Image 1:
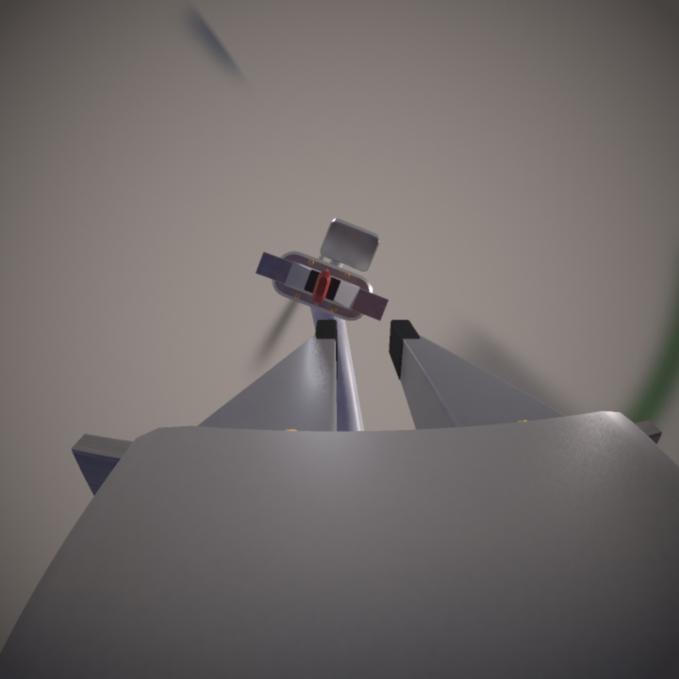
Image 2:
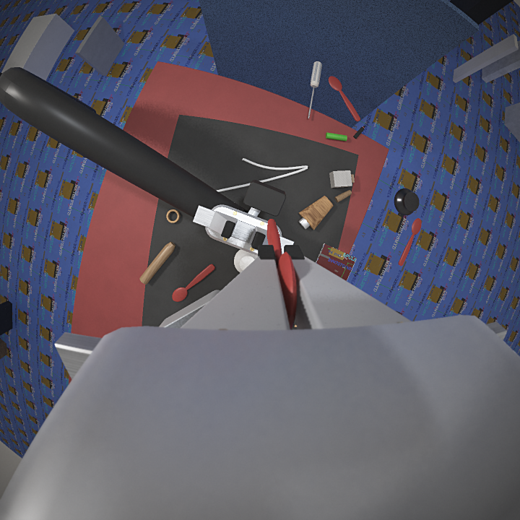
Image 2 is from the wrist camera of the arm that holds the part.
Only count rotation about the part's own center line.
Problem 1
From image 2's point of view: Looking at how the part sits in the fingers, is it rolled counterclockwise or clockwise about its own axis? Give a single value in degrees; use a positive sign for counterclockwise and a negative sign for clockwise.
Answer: -4
